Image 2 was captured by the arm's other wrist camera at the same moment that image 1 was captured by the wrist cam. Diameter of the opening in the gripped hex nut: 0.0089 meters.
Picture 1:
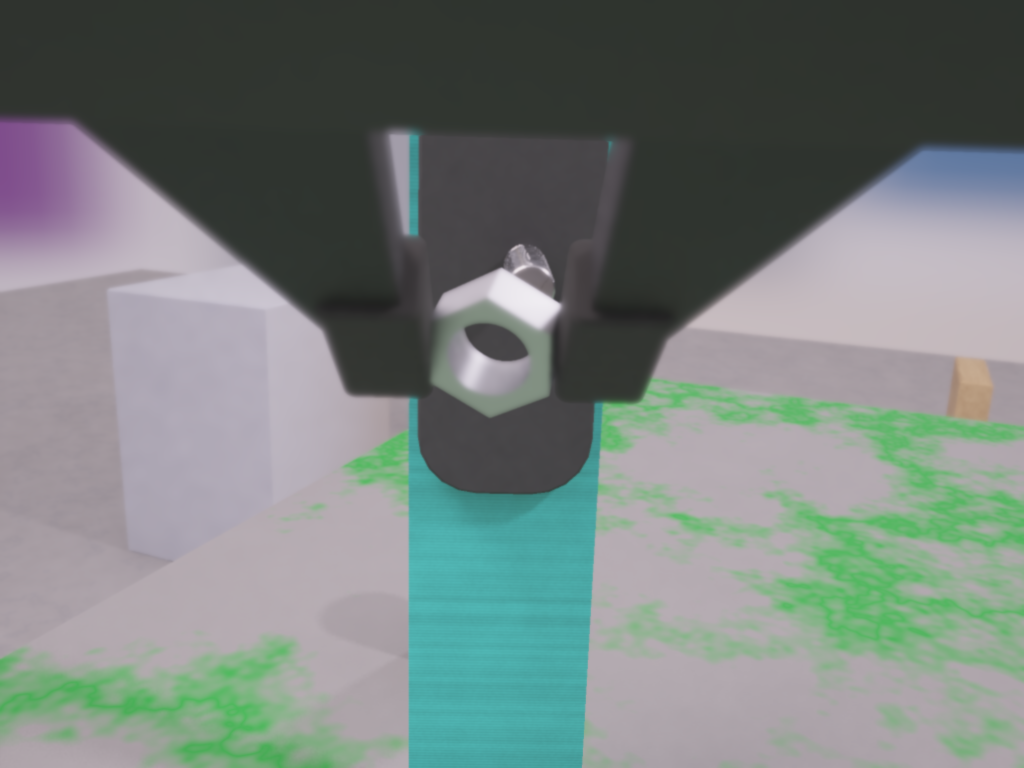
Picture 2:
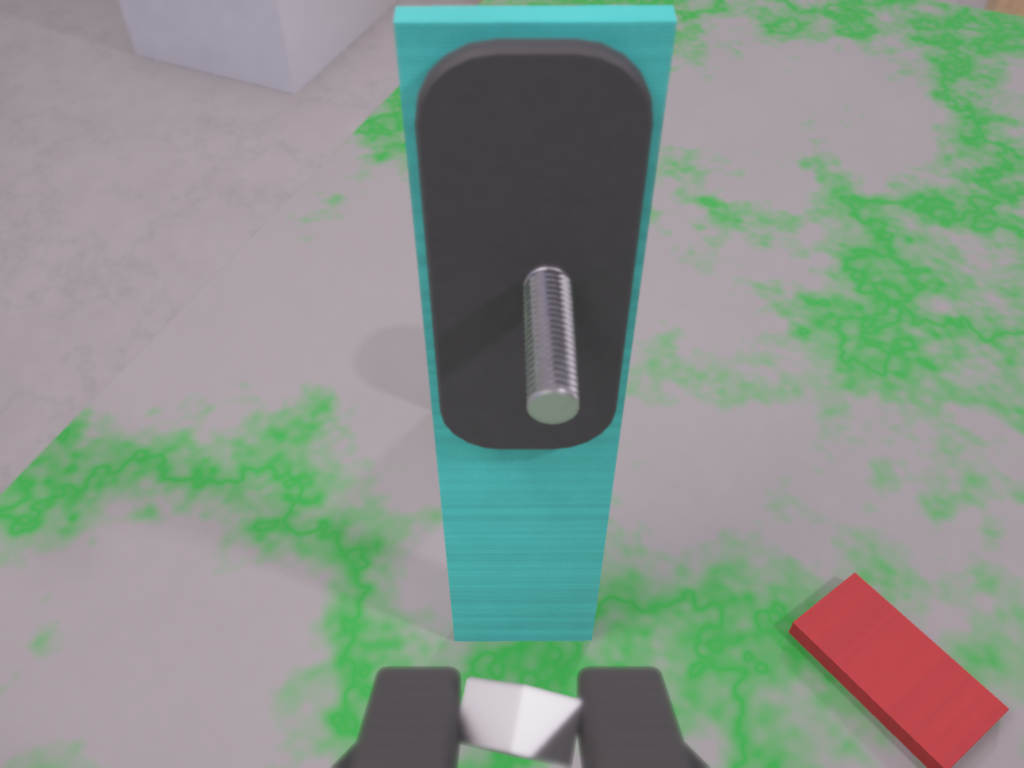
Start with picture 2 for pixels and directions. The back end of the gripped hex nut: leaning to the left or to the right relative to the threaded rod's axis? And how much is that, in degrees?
Left, 12°

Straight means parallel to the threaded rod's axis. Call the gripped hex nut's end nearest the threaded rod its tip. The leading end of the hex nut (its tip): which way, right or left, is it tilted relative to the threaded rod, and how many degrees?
Right, 12°

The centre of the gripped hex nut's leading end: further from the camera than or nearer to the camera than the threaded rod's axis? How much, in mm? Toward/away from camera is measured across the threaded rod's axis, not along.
Nearer, 3.3 mm

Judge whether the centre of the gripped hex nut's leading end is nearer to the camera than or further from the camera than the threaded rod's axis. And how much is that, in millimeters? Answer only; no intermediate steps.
Nearer, 3.3 mm

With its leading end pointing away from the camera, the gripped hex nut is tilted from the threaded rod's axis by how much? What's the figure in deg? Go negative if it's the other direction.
-18

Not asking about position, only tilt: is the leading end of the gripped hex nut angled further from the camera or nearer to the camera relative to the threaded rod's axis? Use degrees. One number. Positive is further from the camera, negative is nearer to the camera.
-18

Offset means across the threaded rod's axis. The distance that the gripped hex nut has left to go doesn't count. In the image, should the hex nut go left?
No
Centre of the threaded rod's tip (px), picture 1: [530, 289]
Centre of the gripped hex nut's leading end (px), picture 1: [502, 327]
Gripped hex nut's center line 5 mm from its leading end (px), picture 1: [492, 350]
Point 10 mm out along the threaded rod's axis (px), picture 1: [533, 300]
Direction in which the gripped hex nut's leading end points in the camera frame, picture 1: [0.20, -0.54, 0.82]
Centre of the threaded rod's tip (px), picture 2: [553, 408]
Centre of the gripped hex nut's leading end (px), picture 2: [525, 691]
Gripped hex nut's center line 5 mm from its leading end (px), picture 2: [516, 737]
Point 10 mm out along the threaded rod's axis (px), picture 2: [555, 462]
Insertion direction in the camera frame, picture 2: [-0.01, -0.74, 0.67]
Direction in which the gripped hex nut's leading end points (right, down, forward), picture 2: [0.20, -0.90, 0.39]
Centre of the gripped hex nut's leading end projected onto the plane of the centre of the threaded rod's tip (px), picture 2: [520, 394]
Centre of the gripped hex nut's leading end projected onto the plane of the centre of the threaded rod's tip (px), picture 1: [500, 269]
